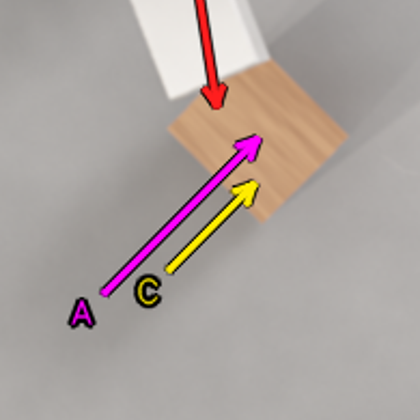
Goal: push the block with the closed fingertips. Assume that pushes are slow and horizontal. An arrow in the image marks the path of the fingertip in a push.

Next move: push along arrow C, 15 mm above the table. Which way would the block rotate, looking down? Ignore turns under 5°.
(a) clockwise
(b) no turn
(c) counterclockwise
c
